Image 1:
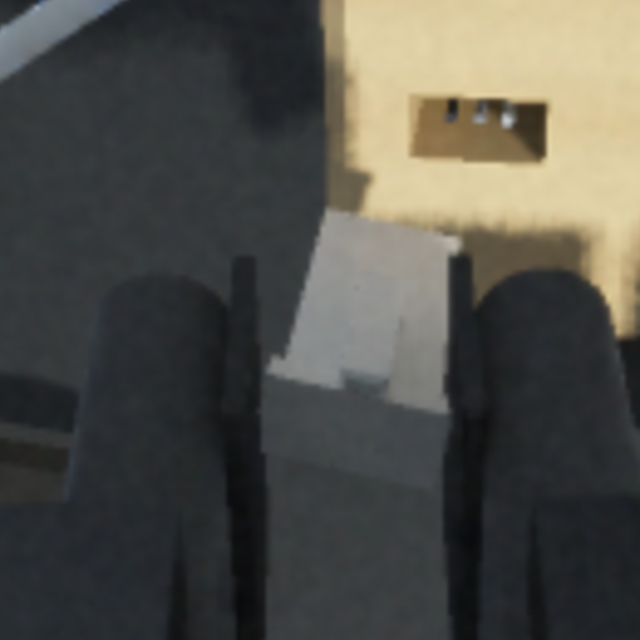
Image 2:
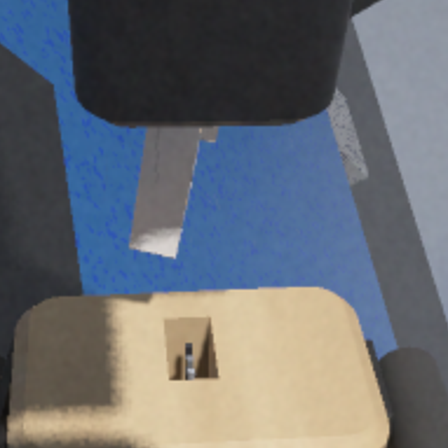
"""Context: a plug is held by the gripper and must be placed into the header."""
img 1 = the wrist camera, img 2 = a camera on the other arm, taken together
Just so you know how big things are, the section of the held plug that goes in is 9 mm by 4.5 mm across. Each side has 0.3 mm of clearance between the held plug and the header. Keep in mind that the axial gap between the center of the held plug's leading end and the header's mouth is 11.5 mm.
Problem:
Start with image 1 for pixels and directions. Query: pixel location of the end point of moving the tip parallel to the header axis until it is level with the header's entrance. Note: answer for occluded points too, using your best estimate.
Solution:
(405, 161)
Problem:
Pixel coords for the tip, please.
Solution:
(386, 251)
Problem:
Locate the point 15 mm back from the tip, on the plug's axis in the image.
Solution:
(366, 356)
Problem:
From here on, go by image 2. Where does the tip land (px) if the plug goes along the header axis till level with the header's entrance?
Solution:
(160, 317)
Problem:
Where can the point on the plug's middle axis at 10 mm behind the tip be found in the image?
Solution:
(174, 137)
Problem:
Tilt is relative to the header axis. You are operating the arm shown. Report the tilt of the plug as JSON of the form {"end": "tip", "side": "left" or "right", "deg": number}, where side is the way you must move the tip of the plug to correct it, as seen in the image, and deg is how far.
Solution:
{"end": "tip", "side": "right", "deg": 9}
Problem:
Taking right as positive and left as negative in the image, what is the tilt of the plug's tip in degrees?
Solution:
-9°
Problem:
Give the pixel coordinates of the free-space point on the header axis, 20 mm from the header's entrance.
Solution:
(192, 179)
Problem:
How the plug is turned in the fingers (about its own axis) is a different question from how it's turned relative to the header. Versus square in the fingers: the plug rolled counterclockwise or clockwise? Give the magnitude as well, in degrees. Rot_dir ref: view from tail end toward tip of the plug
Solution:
12° clockwise
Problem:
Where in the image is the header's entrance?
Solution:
(190, 347)
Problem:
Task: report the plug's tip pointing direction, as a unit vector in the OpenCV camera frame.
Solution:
[-0.17, 0.63, 0.75]
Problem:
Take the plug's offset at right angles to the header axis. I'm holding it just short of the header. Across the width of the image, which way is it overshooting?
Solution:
To the left.
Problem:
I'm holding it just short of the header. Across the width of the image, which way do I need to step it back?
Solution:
To the right.
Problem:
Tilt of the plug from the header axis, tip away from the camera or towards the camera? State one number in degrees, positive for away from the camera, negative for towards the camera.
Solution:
1
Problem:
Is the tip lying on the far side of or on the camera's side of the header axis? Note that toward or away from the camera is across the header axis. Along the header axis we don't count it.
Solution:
far side
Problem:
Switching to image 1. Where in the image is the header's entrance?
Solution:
(477, 130)
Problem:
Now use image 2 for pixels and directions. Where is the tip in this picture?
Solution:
(158, 227)
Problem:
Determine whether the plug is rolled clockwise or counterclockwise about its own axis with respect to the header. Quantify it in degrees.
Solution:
11° clockwise
